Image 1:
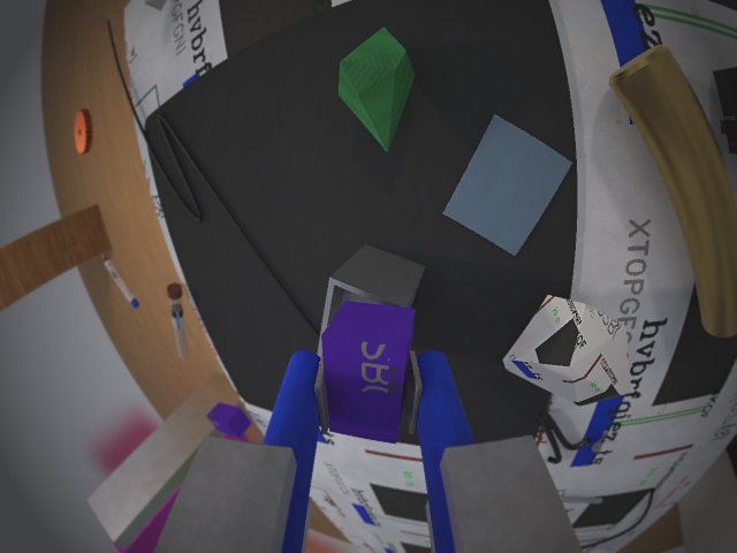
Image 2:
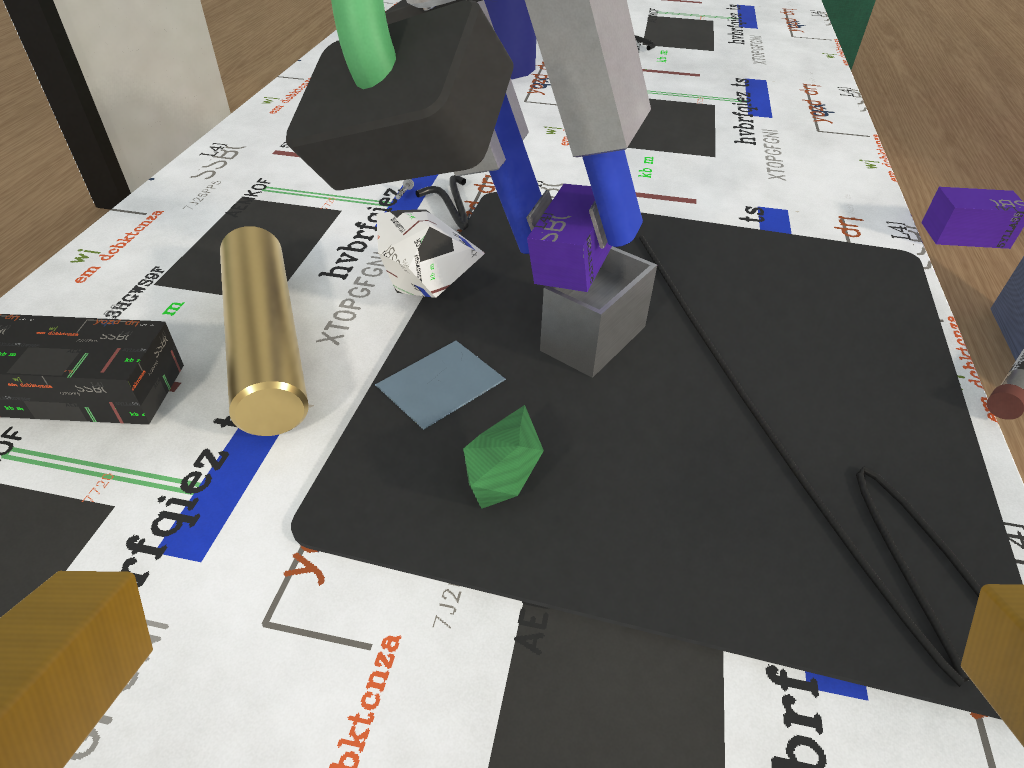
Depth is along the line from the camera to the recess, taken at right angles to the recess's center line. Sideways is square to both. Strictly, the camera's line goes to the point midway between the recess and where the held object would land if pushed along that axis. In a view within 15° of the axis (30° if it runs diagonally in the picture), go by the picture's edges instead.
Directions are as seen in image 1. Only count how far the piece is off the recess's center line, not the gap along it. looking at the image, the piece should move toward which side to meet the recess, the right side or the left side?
the left side

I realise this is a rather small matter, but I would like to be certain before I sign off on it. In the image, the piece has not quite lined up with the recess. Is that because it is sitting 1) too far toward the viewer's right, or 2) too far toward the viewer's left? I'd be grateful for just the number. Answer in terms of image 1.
1

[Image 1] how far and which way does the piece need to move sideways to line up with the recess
11.3 mm left

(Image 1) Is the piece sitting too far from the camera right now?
No

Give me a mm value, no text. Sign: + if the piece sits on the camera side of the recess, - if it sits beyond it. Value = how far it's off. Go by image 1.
5.4

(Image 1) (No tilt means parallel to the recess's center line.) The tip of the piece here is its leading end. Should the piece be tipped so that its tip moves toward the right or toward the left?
Its tip should move toward the right.

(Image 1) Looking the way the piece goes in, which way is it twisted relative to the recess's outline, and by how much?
Counterclockwise, 14°

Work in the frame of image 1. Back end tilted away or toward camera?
toward

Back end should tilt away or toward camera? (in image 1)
away
